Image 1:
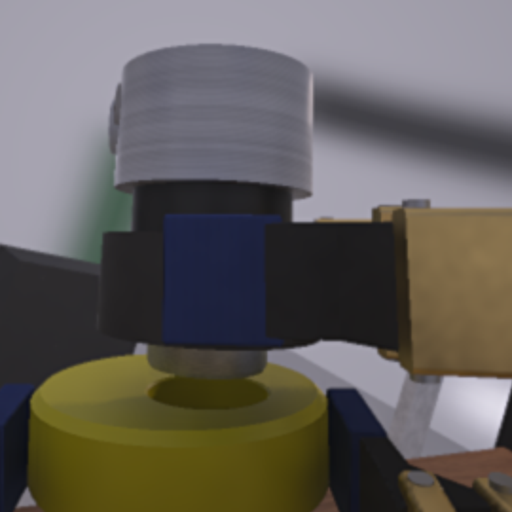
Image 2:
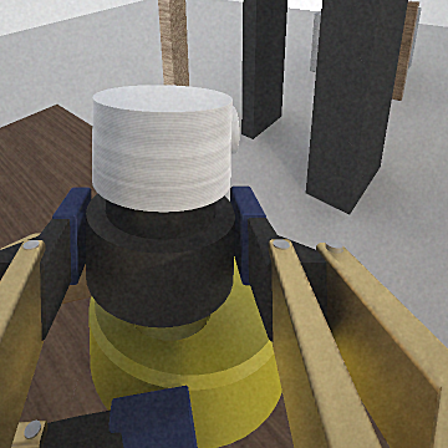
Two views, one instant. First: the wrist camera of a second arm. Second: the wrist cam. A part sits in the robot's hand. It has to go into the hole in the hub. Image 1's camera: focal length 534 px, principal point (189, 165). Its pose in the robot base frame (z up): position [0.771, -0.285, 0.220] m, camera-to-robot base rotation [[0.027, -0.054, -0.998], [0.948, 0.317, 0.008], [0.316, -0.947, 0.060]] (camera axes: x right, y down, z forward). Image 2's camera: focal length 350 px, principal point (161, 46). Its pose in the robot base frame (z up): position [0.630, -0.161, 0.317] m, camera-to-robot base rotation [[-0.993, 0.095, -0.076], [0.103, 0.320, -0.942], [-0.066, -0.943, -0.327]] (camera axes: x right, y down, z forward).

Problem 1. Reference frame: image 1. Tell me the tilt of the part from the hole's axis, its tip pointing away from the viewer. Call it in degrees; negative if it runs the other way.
-2
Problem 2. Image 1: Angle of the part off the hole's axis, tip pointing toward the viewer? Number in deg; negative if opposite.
2
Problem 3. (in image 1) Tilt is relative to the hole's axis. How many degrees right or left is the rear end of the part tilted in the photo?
2° right.
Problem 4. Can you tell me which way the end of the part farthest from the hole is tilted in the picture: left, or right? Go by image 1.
Right
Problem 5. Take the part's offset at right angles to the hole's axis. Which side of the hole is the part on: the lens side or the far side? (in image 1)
the lens side
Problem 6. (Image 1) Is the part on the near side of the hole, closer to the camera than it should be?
Yes
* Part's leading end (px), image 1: (206, 365)
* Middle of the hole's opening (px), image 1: (207, 389)
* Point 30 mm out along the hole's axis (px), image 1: (207, 275)
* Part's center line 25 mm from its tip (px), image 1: (209, 268)
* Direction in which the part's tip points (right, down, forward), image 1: [-0.04, 0.99, -0.16]
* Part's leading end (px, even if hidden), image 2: (159, 287)
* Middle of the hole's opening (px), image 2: (169, 305)
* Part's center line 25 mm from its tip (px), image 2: (160, 226)
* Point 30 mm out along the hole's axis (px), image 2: (168, 230)
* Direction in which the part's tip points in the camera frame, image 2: [-0.02, 1.00, 0.05]
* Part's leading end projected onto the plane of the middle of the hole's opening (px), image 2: (159, 304)
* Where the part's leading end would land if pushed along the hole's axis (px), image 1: (206, 393)
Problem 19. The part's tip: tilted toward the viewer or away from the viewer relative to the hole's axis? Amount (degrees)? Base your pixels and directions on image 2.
2° away
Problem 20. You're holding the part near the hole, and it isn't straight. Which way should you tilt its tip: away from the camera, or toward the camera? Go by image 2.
toward
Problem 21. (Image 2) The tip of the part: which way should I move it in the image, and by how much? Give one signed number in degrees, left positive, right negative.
-2°
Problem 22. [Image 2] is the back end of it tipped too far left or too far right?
right
